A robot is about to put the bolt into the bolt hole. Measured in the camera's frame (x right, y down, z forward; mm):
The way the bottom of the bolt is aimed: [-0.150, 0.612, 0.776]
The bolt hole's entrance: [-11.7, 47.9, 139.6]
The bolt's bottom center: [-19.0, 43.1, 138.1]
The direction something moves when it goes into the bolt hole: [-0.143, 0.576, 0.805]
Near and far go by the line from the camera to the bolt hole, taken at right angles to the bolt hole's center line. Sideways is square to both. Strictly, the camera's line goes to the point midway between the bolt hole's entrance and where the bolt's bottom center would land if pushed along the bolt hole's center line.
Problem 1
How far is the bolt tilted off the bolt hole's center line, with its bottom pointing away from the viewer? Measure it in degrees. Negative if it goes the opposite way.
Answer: -3

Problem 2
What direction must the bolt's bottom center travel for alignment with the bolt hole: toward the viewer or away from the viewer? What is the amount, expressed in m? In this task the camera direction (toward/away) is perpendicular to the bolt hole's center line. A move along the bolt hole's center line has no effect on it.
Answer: Toward, 0.0022 m

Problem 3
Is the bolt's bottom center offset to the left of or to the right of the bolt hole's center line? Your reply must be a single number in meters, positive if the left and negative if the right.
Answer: 0.0081
